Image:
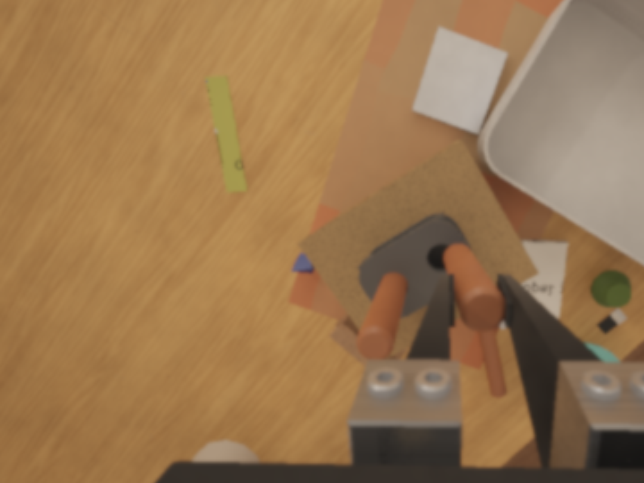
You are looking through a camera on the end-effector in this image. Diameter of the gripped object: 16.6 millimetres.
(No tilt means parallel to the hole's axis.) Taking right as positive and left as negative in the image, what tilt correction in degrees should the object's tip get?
3.3°

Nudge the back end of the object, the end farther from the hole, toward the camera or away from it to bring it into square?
Away from it

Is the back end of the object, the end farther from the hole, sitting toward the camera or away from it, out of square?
Toward the camera

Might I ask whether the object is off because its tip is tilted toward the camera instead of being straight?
No

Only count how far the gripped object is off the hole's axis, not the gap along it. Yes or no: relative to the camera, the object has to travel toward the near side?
No

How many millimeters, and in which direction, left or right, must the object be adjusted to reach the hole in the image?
9.6 mm, left
